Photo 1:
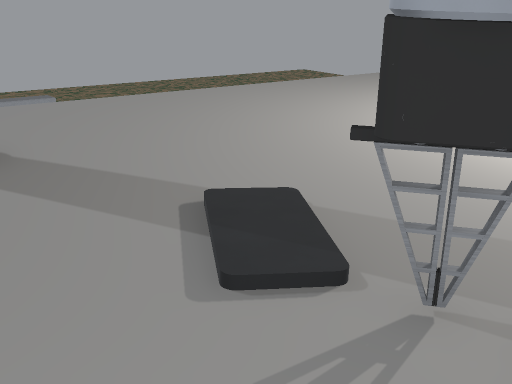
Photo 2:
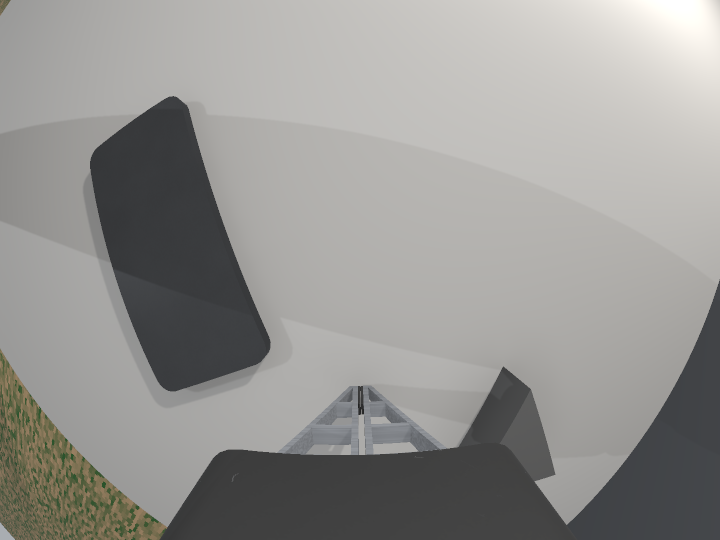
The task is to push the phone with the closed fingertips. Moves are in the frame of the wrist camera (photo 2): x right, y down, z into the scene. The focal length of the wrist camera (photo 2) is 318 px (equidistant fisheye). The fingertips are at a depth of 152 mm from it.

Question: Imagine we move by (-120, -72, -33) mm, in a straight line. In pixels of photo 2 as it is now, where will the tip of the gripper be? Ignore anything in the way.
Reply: (110, 245)

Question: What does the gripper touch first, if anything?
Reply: Nothing

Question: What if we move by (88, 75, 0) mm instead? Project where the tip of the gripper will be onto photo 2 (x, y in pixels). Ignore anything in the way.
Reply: (501, 488)

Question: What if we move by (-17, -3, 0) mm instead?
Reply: (326, 384)

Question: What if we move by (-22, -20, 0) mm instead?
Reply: (315, 352)
